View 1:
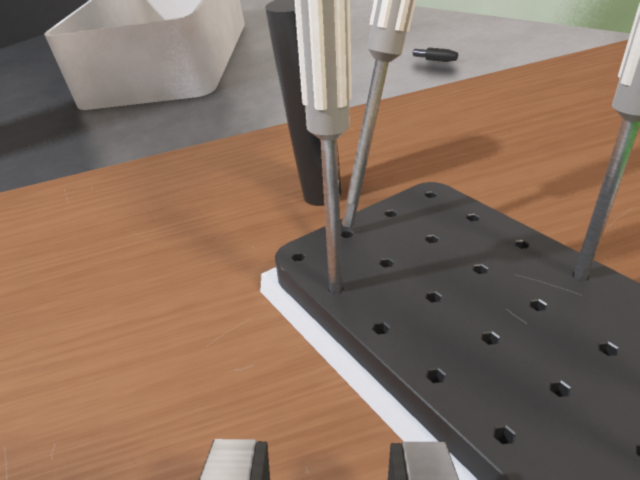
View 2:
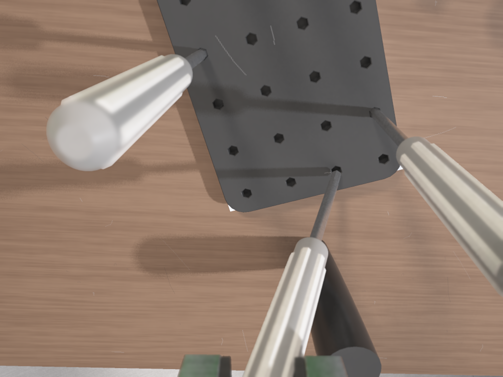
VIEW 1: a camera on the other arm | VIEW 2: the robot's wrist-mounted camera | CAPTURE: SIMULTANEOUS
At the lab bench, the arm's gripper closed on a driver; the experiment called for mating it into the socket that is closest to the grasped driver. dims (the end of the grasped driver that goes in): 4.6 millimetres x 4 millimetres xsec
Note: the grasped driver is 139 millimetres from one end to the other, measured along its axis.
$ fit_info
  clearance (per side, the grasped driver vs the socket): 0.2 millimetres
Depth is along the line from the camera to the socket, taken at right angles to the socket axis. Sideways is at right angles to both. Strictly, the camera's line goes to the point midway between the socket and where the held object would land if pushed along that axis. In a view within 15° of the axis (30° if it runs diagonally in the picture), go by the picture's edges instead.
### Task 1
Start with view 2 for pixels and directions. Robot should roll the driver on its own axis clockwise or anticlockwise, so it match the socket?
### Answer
anticlockwise

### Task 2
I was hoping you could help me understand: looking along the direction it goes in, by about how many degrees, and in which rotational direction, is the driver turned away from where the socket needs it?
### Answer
16° clockwise

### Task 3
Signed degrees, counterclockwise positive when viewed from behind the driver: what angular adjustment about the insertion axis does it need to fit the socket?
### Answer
+16

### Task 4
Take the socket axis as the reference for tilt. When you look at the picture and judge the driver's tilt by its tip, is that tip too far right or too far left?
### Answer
The tip is too far right.
